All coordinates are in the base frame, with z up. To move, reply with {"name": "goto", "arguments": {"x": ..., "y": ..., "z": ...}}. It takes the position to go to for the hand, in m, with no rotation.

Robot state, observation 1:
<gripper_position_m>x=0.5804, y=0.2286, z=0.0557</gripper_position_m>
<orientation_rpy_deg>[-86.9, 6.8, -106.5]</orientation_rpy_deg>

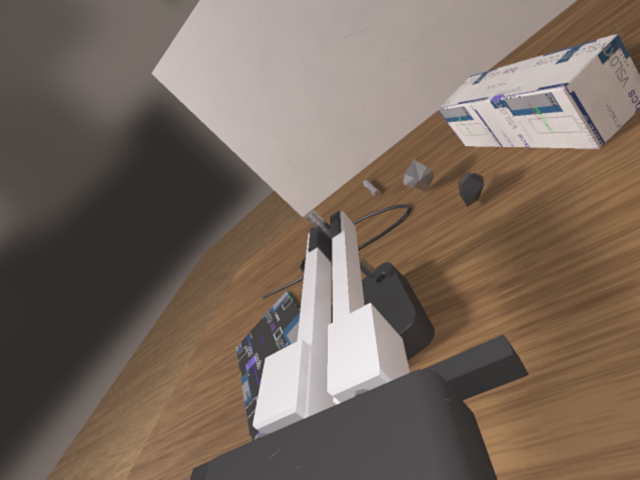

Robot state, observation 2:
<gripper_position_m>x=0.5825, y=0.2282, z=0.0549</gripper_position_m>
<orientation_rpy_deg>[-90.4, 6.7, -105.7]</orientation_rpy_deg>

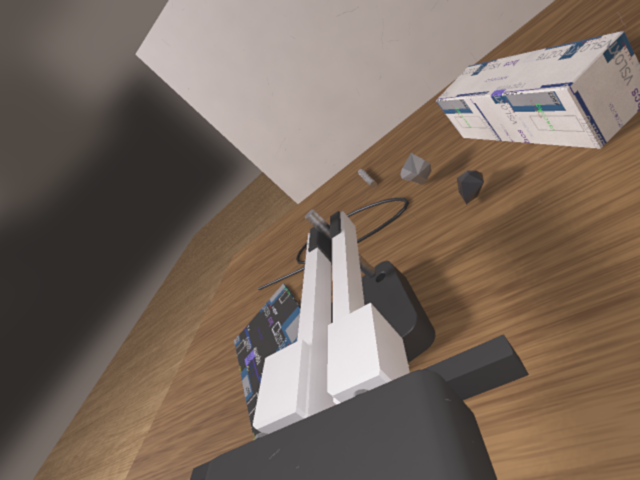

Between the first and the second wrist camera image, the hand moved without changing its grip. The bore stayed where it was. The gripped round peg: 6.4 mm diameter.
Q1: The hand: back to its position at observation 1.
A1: {"name": "goto", "arguments": {"x": 0.5804, "y": 0.2286, "z": 0.0557}}
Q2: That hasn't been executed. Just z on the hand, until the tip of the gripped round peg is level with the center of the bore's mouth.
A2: {"name": "goto", "arguments": {"x": 0.5825, "y": 0.2282, "z": 0.0506}}
